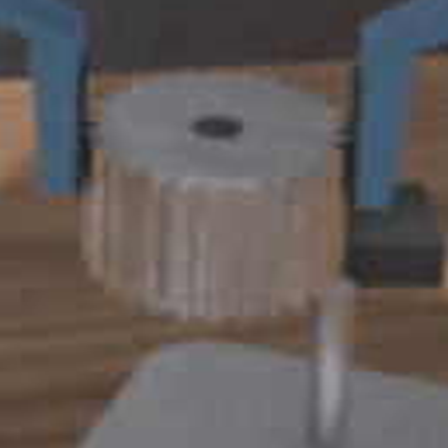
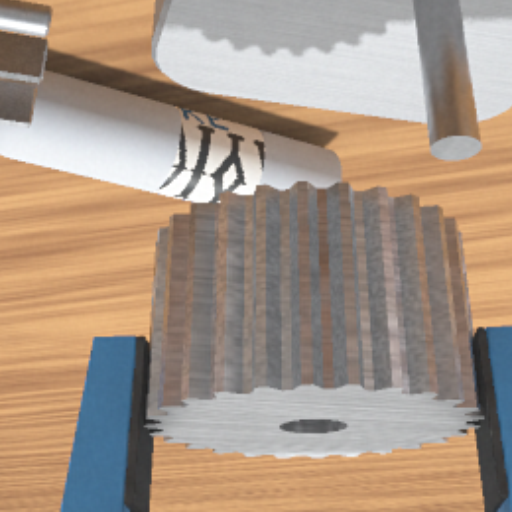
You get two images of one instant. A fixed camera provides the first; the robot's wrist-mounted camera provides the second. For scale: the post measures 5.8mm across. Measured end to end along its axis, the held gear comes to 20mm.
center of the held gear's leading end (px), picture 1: (212, 256)
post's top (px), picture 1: (334, 285)
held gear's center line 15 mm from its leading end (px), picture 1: (216, 158)
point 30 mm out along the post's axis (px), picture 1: (345, 88)
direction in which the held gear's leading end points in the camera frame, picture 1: [-0.02, 0.91, 0.41]
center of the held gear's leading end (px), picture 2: (308, 245)
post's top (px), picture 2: (455, 148)
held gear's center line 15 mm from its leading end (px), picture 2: (312, 380)
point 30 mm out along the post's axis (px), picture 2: (493, 429)
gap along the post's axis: 8 mm
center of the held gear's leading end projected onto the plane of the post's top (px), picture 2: (306, 183)
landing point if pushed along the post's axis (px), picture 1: (210, 307)

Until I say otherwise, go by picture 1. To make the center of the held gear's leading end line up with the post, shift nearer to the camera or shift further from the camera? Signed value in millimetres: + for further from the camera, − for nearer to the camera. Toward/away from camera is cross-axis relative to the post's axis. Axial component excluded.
+8

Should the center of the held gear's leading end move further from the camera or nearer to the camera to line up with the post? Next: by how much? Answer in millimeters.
further, 8 mm

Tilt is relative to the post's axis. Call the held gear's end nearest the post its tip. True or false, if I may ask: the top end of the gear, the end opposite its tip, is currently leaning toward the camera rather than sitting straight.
True

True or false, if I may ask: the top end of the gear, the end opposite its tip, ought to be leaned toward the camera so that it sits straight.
False
